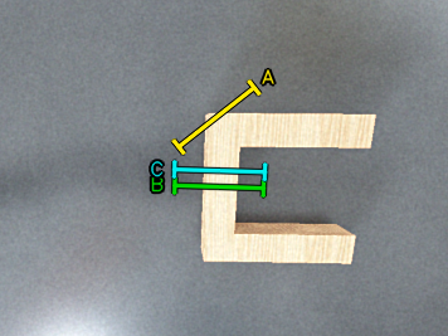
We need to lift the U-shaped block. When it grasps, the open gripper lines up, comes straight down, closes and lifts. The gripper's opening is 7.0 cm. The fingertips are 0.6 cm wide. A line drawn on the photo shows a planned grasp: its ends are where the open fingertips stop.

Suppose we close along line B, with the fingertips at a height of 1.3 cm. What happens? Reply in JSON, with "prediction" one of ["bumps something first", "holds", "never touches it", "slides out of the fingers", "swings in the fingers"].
{"prediction": "holds"}
